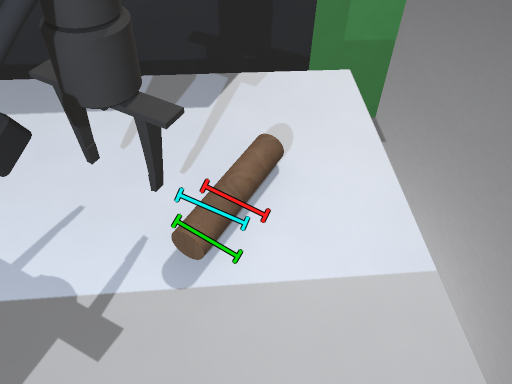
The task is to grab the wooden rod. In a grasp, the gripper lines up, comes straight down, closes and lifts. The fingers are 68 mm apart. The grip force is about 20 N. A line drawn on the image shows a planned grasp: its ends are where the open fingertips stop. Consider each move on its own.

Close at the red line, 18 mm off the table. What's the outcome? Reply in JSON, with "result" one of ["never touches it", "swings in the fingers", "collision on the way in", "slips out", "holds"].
{"result": "holds"}

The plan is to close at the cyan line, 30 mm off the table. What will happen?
It slips out of the fingers as they lift.

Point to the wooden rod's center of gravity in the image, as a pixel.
(232, 191)
